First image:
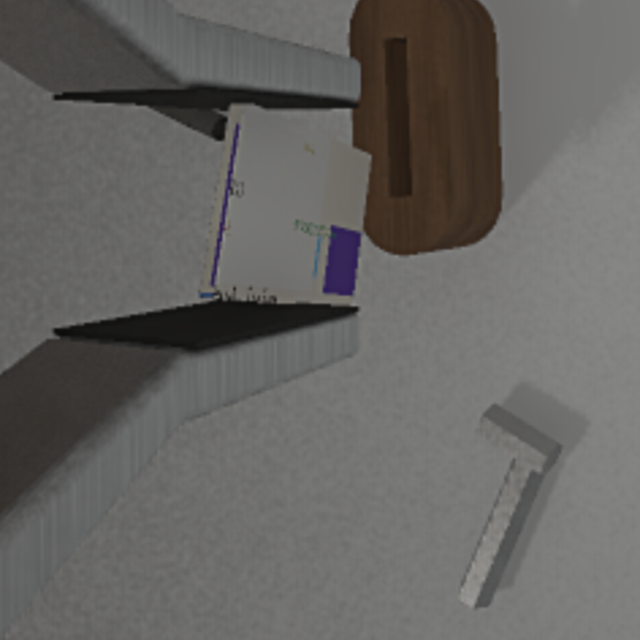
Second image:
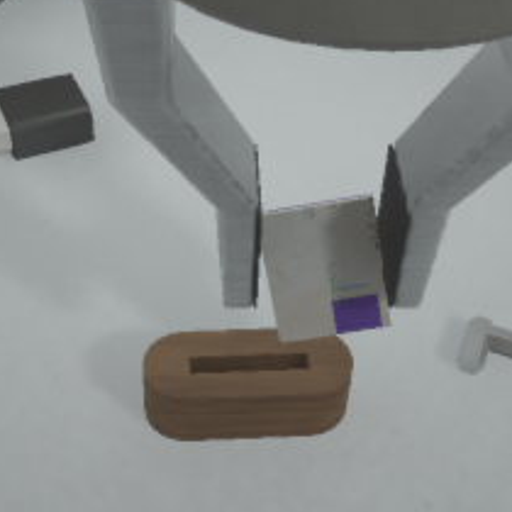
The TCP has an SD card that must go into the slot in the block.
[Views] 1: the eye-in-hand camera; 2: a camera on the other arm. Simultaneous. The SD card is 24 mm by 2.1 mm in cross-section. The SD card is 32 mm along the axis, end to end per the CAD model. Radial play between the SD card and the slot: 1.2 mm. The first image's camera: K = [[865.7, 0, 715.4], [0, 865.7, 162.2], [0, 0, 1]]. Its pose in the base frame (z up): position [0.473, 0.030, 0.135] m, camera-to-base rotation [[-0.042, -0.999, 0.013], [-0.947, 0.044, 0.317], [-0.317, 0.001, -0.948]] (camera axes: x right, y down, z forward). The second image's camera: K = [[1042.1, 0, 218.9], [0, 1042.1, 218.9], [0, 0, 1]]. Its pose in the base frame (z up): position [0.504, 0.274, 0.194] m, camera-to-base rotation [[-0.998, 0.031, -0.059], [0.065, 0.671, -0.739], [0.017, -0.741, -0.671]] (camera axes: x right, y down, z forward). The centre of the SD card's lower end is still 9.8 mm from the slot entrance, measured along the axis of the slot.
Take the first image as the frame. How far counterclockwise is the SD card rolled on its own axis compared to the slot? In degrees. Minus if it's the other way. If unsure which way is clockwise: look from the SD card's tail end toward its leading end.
-3
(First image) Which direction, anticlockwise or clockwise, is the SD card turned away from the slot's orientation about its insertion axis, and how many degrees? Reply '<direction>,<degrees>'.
clockwise,3
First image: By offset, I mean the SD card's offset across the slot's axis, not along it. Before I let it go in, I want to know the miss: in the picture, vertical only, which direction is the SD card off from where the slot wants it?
Down
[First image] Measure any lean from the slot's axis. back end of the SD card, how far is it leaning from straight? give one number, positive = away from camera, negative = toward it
-13°
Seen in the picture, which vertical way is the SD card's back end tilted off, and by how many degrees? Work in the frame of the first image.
Up, 11°
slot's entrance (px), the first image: (397, 116)
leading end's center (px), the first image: (356, 230)
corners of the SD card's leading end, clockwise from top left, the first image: (359, 155), (372, 155), (352, 308), (339, 308)
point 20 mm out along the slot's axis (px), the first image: (305, 110)
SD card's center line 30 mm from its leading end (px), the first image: (232, 199)
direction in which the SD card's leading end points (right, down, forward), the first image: [0.10, 0.20, 0.97]
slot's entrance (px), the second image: (249, 362)
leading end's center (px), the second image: (335, 332)
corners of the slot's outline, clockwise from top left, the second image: (189, 357), (307, 352), (309, 368), (190, 373)
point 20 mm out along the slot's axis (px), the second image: (252, 300)
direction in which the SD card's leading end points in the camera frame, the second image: [0.19, 0.85, 0.49]
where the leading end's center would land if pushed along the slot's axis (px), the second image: (331, 361)
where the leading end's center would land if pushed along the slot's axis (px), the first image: (398, 226)
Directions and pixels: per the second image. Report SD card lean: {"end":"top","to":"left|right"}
{"end":"top","to":"left"}
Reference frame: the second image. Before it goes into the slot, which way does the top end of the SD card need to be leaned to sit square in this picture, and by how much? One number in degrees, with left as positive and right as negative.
-13°
